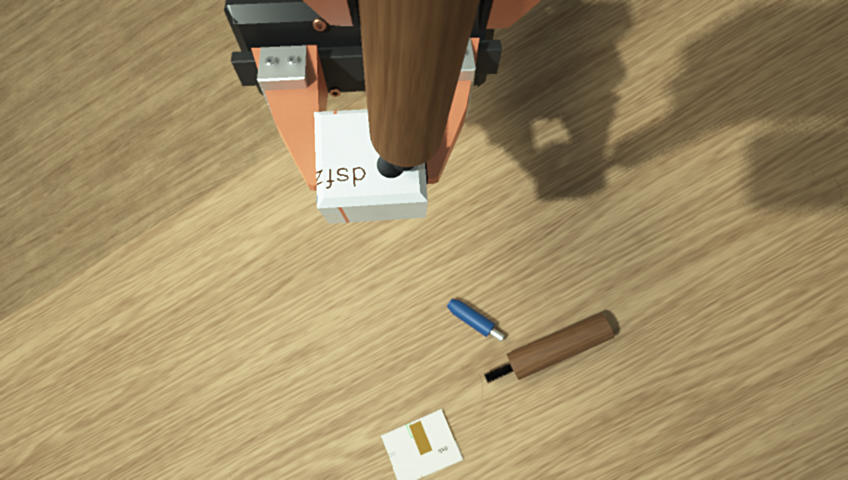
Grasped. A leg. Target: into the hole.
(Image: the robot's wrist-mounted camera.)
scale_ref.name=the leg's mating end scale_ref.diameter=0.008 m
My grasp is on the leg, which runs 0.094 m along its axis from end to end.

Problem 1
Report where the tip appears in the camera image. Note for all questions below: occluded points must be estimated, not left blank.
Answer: (403, 160)

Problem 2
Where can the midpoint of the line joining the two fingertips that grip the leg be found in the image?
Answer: (419, 18)

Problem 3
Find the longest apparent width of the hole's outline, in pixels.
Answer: 29 px

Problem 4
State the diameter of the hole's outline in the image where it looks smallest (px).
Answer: 27 px

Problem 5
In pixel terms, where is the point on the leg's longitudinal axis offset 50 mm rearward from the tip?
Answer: (411, 73)

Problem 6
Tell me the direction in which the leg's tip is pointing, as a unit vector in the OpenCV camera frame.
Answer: [-0.08, 0.19, 0.98]

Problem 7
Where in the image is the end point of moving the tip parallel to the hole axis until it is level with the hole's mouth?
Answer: (403, 163)

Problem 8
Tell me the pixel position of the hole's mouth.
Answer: (391, 164)

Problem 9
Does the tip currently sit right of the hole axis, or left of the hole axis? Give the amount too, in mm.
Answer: right, 4.2 mm

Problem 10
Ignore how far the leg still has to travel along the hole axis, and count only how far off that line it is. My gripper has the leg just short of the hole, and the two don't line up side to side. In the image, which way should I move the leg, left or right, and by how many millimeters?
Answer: Left, 4.2 mm

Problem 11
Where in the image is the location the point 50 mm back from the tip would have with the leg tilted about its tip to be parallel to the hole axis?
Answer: (399, 73)

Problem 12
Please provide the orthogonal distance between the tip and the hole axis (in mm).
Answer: 4.2 mm
